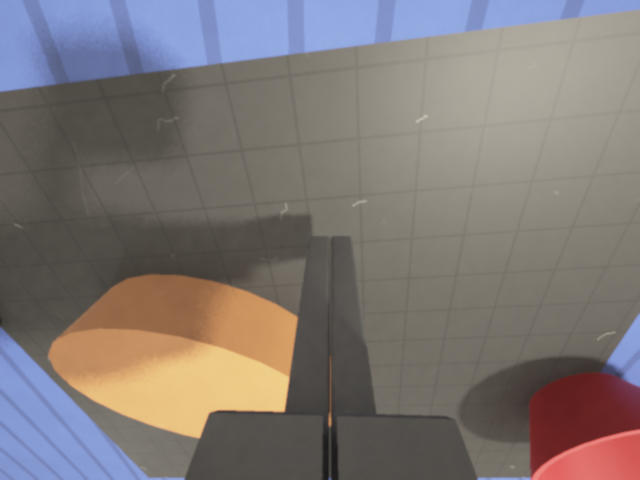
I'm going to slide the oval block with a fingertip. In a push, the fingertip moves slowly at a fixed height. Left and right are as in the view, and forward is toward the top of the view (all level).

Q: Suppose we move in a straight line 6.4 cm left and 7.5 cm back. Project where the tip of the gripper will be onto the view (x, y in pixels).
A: (211, 370)

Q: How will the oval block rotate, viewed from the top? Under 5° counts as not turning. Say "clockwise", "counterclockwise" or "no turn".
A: no turn

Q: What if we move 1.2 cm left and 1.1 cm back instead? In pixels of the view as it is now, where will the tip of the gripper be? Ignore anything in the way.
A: (302, 281)

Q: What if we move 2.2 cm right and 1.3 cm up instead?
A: (392, 282)

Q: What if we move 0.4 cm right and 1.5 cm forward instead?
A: (342, 227)

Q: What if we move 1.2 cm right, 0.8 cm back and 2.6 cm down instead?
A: (353, 244)

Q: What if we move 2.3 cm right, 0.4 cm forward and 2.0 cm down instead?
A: (380, 228)

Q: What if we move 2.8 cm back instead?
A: (329, 311)
